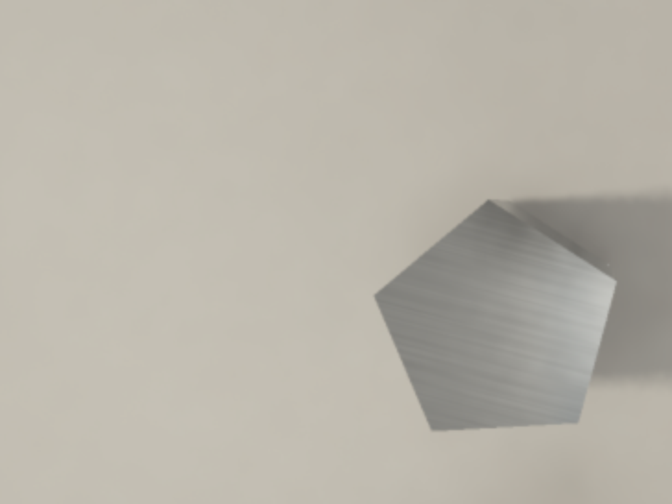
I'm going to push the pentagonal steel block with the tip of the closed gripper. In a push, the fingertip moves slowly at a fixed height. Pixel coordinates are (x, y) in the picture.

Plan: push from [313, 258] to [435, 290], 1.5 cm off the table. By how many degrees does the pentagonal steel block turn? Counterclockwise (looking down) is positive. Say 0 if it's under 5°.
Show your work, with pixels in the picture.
In the picture, it goes mostly right.
The center of mass is at [507, 312].
The push's line passes through the center of mass.
Pushing right, through the center of mass, slides it with almost no turn.
Answer: 0
